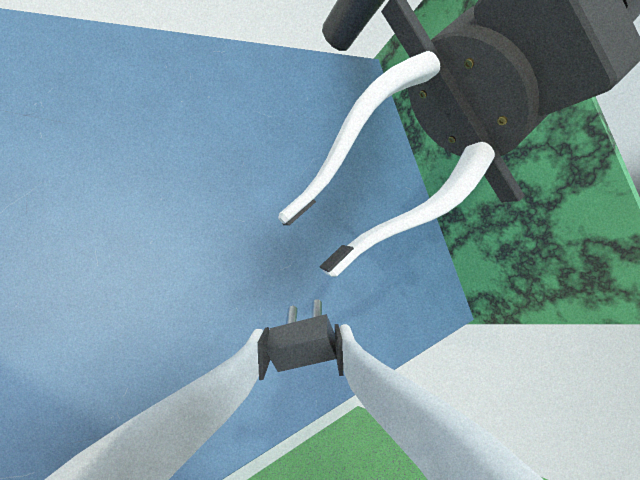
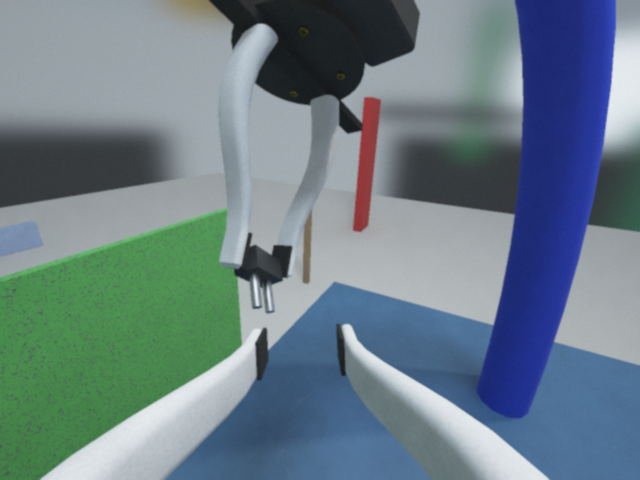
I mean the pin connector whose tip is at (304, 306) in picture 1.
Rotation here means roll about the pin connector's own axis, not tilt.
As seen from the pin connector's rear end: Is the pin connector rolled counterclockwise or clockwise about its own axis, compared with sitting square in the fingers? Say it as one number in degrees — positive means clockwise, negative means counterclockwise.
-16
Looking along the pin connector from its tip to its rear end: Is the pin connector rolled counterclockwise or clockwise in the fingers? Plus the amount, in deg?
Clockwise, 16°
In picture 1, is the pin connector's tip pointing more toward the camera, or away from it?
Away
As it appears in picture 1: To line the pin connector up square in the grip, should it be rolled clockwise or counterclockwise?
Clockwise
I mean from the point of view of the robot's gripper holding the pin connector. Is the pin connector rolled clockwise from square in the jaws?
No
